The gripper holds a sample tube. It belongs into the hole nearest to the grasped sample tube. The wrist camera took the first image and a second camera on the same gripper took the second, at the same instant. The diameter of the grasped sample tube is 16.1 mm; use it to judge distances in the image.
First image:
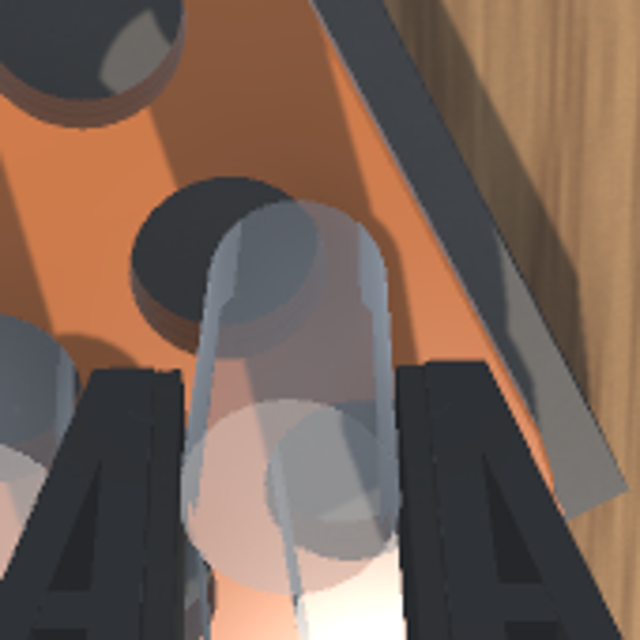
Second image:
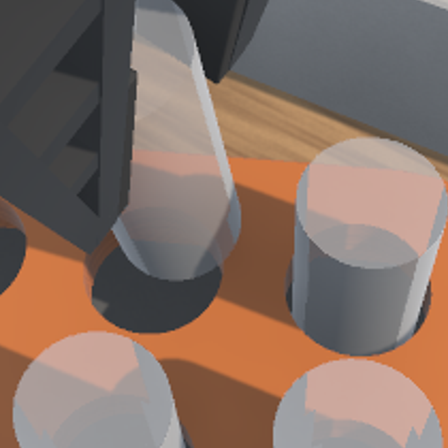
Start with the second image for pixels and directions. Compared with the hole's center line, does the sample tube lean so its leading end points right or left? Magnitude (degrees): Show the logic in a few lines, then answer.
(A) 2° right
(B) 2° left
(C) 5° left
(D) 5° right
Leading end at (180,224)
20 mm back along its center line: (151,154)
If it were straight, that would be at (167,143)
The difference has a component of 17.1 px left
At about 8.83 px/mm, that's 17.1 / 8.83 = 1.9 mm
Its tail end leans asin(1.9 / 20) = 5° that way, so its leading end points right
=> D
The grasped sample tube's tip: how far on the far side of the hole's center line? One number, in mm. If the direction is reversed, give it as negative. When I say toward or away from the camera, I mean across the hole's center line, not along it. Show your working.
The second image: leading end at (180,224), hole at (152,268)
The first image: leading end at (297,281), hole at (228,270)
Let g be the gap along the axis, d the offset away from the second image's camera, and s the offset to the right in the second image
s ≈ 4.6 mm
In the second image it looks 4.7 mm out along the axis: 0.43 g + 0.9 d - 0.03 s = 4.7
In the first image it looks 1.9 mm out along the axis: 0.41 g - 0.58 d + 0.71 s = 1.9
Solving: g = 2.5 mm, d = 4.2 mm
=> 4.2
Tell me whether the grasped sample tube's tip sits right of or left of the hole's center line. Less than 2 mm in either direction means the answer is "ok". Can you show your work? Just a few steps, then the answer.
Leading end at (180,224), hole at (152,268)
Gap along the axis ≈ 2.6 mm
Pushed straight in, it lands at (181,233)
Its miss has a component of 35.1 px right
Scale that way ≈ 7.67 px/mm
Offset = 35.1 / 7.67 = 4.6 mm
=> right
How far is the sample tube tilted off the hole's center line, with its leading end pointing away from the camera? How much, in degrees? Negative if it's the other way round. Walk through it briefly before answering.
Leading end at (180,224)
20 mm back along its center line: (151,154)
If it were straight, that would be at (167,143)
The difference has a component of 7.6 px towards the camera
At about 7.5 px/mm, that's 7.6 / 7.5 = 1.0 mm
Its tail end leans asin(1.0 / 20) = 3° that way, so its leading end points away from the camera
=> 3
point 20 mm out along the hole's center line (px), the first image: (242,368)
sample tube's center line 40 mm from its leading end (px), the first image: (289,489)
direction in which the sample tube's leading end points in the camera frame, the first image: [0.05, -0.51, 0.86]
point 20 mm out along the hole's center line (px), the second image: (135,193)
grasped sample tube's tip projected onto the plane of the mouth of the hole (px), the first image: (295,269)
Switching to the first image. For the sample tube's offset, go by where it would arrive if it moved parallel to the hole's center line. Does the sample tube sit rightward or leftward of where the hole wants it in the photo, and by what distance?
Rightward, 6.1 mm
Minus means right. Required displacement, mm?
6.1 mm
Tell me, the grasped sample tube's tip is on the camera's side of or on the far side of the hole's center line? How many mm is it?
far side, 1.2 mm
